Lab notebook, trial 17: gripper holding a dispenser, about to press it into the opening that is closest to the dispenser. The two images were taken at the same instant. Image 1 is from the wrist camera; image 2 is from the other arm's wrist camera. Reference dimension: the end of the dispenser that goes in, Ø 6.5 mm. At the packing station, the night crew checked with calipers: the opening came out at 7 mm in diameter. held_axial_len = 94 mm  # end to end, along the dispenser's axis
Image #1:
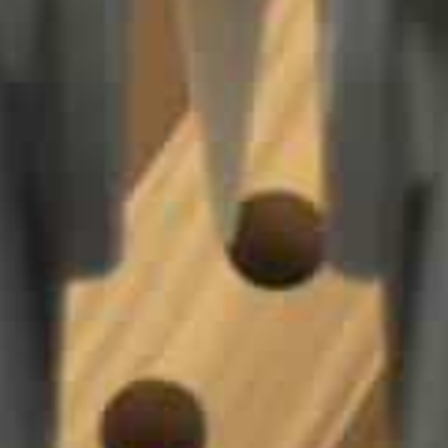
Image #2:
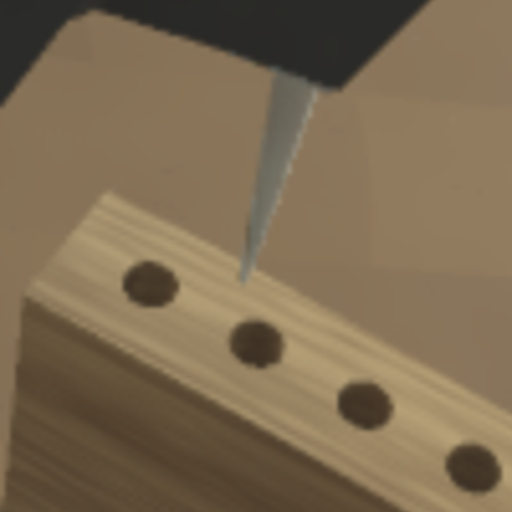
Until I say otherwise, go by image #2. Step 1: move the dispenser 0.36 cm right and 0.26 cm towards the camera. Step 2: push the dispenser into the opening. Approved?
Yes. It's already straight, so go ahead.
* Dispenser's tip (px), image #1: (224, 235)
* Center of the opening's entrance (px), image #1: (276, 239)
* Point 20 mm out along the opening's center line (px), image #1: (285, 121)
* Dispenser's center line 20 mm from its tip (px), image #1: (224, 110)
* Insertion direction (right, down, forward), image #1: [-0.01, 0.52, 0.85]
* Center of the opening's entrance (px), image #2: (257, 343)
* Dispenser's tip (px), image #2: (243, 278)
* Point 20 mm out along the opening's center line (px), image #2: (286, 244)
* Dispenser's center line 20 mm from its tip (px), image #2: (272, 170)
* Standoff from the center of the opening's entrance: 0.81 cm
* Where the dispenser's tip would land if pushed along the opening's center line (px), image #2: (232, 318)
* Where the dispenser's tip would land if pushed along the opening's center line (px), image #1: (222, 280)

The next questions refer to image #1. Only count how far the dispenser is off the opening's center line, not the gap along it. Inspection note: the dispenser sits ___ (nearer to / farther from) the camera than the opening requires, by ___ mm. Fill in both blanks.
Nearer to, 3.0 mm

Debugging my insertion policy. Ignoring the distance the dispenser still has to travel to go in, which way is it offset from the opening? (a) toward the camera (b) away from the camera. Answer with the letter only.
a
